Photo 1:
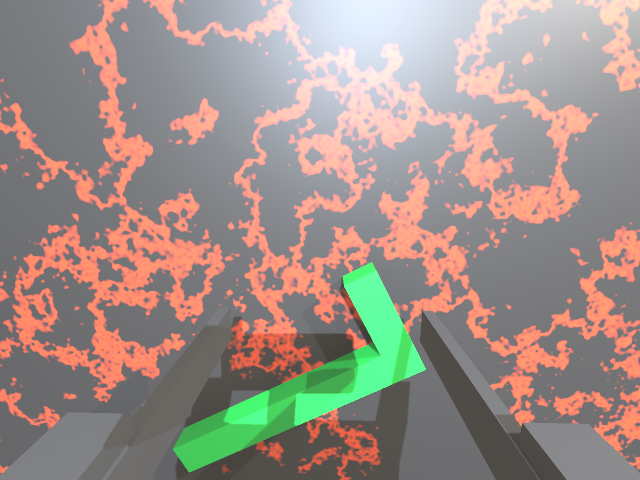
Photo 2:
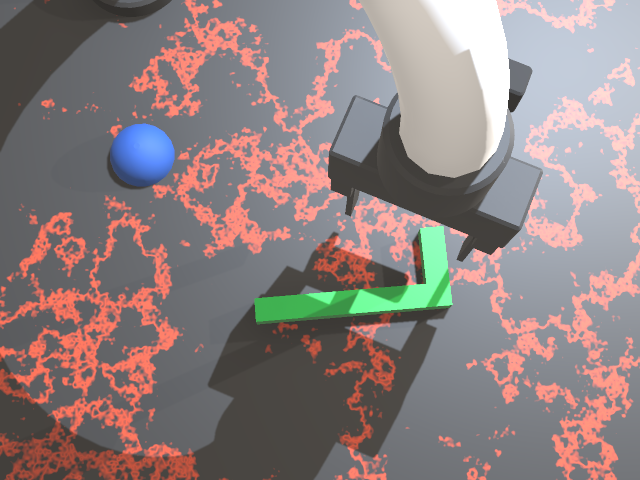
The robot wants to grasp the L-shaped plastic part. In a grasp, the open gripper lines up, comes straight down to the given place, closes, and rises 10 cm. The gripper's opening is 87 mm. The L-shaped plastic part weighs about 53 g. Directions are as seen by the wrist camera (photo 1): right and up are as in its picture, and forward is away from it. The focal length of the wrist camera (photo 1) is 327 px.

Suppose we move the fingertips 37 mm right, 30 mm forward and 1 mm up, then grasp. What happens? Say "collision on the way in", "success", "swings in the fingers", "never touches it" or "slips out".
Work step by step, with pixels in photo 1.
Open fingertips: (313, 307) and (471, 309)
Their height above the table: 8 mm
Way in: clear.
The fingers overlap it by 8 mm from their tips.
Width at the pads: 26 mm
Once gripped, the pads press on it head-on.
Weight: about 53 g
Center of mass: (313, 381), 57 mm horizontally from the middle of where it's gripped
The pads can hold that.
Answer: success
